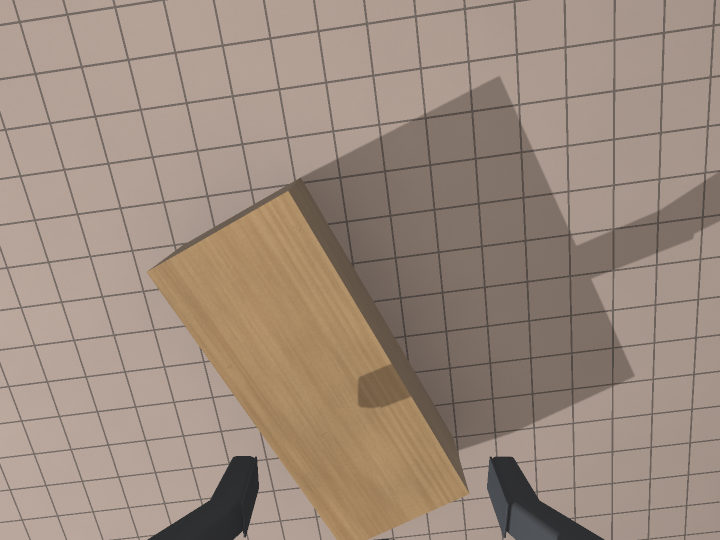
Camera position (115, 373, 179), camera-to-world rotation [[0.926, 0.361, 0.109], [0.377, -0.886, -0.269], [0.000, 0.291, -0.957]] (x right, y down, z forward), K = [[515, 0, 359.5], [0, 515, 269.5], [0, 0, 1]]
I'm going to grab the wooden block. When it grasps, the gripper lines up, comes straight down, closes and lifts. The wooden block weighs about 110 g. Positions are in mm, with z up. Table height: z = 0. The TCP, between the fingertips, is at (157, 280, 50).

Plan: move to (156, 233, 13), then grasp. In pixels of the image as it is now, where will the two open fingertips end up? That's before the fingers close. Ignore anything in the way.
(234, 502) and (409, 502)

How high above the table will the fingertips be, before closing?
13 mm

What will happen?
It slips out as the fingers close.

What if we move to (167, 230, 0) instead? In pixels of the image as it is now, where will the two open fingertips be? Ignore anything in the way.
(264, 493) and (427, 494)

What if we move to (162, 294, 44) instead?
(293, 426) and (519, 427)

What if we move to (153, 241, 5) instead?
(237, 470) and (408, 470)

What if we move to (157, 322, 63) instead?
(303, 374) and (575, 375)

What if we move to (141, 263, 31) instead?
(206, 457) and (408, 458)
